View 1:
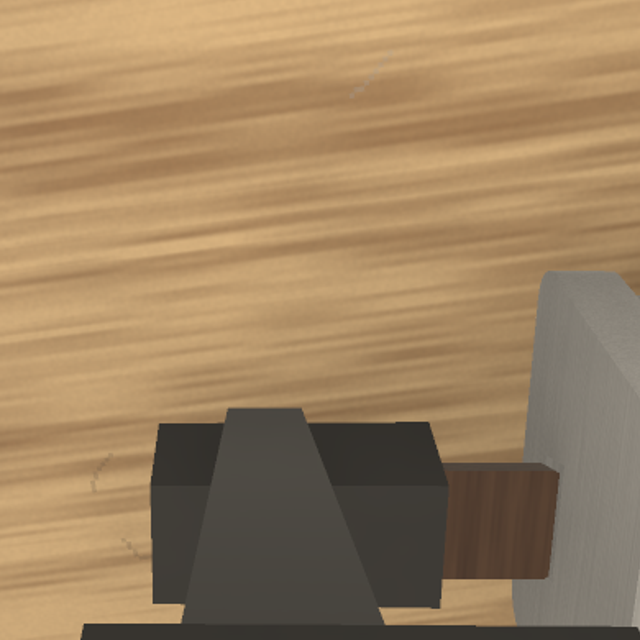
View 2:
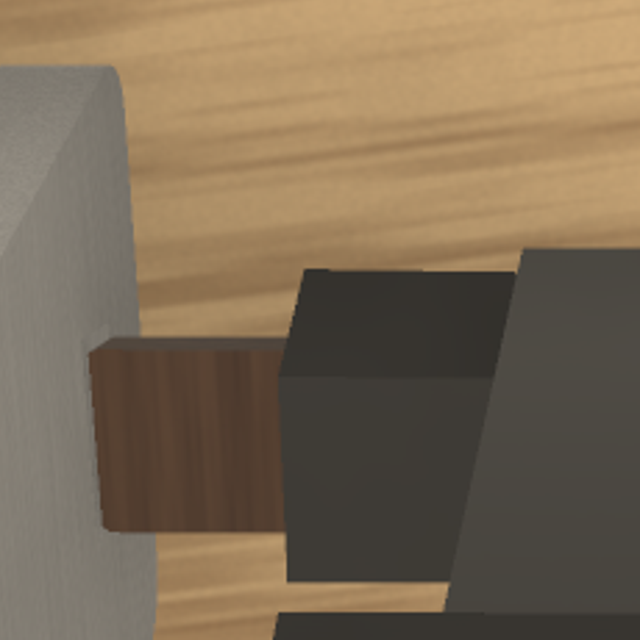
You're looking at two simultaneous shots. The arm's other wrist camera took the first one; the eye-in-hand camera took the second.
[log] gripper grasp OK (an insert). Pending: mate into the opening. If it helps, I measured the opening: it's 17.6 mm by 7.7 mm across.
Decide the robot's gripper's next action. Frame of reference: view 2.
It's lined up and straight, so slide it straight in.
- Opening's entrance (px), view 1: [549, 513]
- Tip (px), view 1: [548, 512]
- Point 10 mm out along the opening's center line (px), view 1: [468, 512]
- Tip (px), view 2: [103, 420]
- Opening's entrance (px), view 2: [101, 420]
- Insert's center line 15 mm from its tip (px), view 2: [310, 421]
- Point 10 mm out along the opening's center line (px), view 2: [239, 420]
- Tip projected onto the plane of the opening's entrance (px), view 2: [101, 420]
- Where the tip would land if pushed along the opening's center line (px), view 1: [549, 513]
